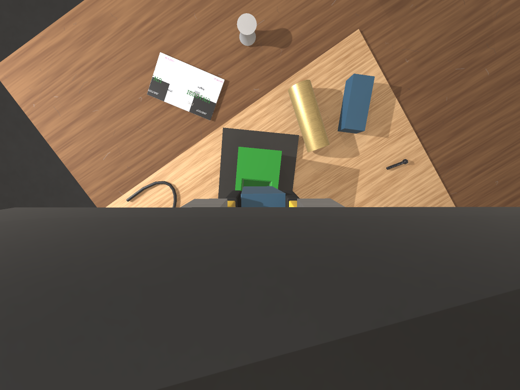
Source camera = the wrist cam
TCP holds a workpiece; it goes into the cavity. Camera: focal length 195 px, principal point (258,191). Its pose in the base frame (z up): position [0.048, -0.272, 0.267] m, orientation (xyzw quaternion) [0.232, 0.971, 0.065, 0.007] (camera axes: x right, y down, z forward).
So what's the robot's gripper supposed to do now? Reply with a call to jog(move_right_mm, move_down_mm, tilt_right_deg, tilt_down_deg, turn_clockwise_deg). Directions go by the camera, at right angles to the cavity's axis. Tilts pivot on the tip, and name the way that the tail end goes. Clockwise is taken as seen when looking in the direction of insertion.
jog(-1.7, 0.3, -2, 2, 6)
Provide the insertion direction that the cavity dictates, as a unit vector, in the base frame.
[0.00, 0.00, -1.00]
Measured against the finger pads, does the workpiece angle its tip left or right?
Left
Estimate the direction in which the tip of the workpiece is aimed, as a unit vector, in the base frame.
[0.05, 0.02, -1.00]
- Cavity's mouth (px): (255,192)
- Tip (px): (257,197)
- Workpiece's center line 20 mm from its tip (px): (259,200)
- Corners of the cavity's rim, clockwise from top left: (242,179), (270,182), (268,204), (240,202)
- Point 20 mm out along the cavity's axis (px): (255,195)
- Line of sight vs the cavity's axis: 8°
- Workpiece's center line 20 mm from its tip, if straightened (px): (258,201)
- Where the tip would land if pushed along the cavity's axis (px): (257,192)
